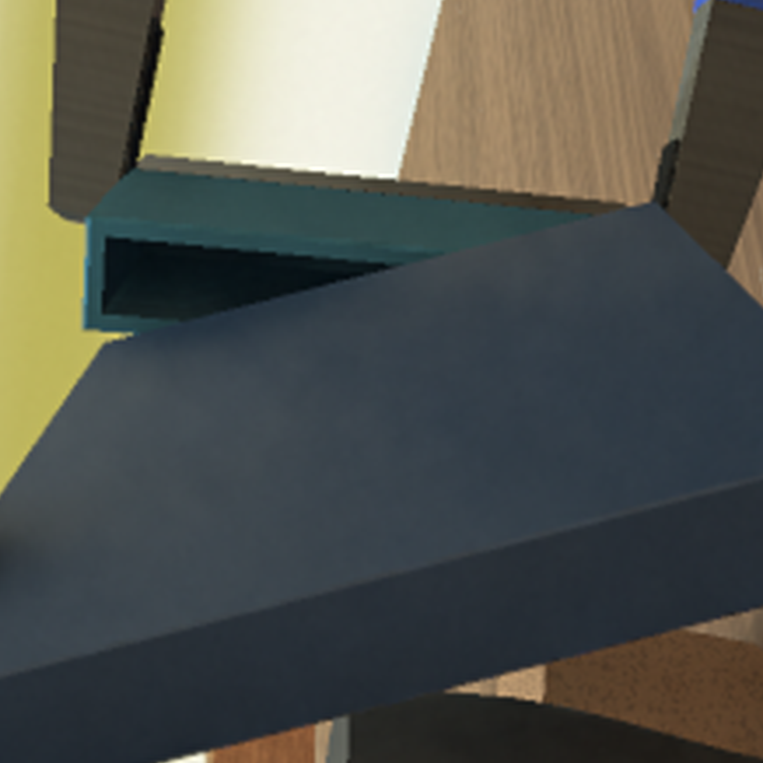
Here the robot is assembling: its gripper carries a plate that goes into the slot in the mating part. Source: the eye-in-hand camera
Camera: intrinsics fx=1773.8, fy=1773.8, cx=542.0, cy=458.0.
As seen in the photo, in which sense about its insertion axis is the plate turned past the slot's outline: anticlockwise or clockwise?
anticlockwise
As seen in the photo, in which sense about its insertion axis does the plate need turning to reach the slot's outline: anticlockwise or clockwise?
clockwise
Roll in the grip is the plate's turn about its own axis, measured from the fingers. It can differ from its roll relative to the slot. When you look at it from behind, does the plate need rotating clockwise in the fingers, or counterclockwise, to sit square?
clockwise
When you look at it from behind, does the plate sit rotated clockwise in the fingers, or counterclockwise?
counterclockwise
